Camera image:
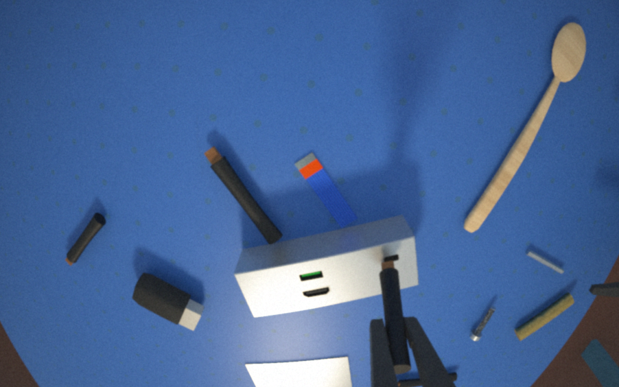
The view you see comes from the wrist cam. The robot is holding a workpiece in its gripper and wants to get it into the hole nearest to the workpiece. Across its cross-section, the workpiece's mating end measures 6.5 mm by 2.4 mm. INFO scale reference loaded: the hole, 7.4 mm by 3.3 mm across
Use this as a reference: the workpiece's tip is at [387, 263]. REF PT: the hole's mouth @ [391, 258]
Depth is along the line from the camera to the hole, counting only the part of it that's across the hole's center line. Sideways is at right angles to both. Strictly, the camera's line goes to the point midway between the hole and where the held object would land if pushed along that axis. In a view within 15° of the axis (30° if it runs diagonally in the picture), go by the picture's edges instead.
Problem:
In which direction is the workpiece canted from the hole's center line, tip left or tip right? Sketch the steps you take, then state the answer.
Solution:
Tip at [387, 263]
50 mm back along its center line: [396, 347]
If it were straight, that would be at [412, 334]
The difference has a component of 19.4 px left
At about 2.56 px/mm, that's 19.4 / 2.56 = 7.6 mm
Its tail end leans asin(7.6 / 50) = 9° that way, so its tip points right
Answer: Right
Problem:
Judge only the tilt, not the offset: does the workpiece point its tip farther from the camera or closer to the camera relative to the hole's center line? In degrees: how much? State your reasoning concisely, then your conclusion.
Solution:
If it were straight, the workpiece would be seen about 37° from end-on
It's seen about 44° from end-on
Its tail end leans 44 - 37 = 7° farther from the camera, so its tip points closer to the camera
Answer: Closer, 7 degrees
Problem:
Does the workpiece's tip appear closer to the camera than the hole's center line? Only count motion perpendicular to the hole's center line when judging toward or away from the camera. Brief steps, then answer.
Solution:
Tip at [387, 263], hole at [391, 258]
Gap along the axis ≈ 0.7 mm
Pushed straight in, it lands at [387, 262]
Its miss has a component of 2.0 px farther from the camera
Scale that way ≈ 1.55 px/mm
Offset = 2.0 / 1.55 = 1.3 mm
Answer: No
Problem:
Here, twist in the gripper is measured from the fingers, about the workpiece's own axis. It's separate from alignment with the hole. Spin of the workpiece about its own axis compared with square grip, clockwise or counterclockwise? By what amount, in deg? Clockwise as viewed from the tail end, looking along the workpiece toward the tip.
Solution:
Counterclockwise, 17 degrees
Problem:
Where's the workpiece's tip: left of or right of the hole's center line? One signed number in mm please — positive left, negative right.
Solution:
2.6
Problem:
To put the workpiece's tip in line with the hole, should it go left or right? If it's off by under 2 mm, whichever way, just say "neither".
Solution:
Right
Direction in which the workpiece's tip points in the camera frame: [0.09, -0.49, 0.86]
